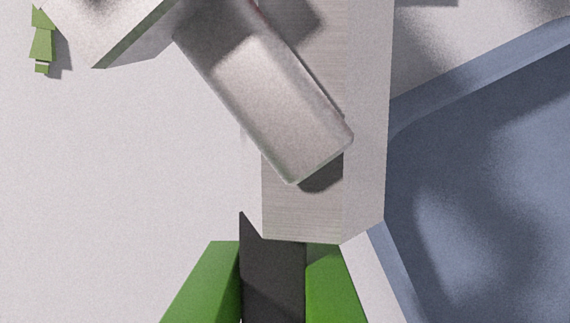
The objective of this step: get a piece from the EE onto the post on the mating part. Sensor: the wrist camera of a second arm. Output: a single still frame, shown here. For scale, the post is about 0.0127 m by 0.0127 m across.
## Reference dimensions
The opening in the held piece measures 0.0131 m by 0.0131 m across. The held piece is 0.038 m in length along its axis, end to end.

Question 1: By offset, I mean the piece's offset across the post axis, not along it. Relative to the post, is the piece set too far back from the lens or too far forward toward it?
Too far forward toward the lens, 7.4 mm.
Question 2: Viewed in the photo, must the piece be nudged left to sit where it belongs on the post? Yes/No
Yes
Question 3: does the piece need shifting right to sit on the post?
no
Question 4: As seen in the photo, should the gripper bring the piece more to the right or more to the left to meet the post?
It should bring it more to the left.
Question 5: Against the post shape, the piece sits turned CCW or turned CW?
CW
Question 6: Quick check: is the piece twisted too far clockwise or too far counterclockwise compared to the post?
clockwise
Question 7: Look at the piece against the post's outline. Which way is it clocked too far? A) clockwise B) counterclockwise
A
